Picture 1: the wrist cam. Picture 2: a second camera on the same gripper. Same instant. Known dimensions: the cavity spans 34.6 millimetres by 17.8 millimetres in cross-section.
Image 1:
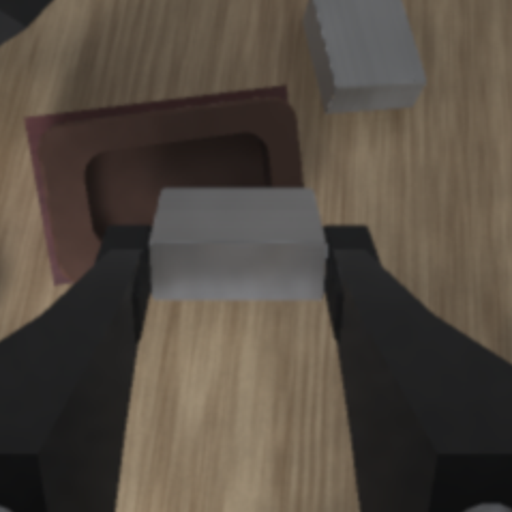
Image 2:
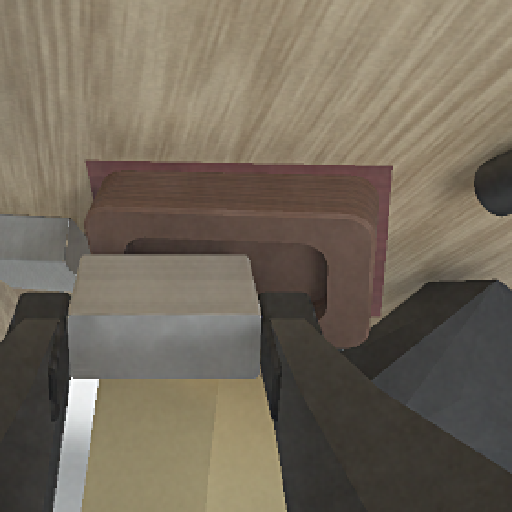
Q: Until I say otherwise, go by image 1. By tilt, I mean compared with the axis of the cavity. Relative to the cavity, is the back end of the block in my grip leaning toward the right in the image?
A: No
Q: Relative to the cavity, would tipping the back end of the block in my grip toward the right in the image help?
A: Yes
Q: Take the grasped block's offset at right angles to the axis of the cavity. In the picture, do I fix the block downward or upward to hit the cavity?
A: Fix it upward in the picture.
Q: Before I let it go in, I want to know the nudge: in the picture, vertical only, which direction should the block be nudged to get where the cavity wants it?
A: Up
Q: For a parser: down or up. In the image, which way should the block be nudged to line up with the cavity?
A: up
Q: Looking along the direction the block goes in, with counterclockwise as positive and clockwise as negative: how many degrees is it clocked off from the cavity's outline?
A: -5°
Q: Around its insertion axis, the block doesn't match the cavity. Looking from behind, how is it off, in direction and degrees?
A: Clockwise by 5°
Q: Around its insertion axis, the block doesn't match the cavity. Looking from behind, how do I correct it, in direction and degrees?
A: Counter-clockwise by 5°
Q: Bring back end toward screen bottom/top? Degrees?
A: Toward screen top, 17°
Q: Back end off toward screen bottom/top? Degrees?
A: Toward screen bottom, 17°
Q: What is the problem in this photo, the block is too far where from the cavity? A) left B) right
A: B
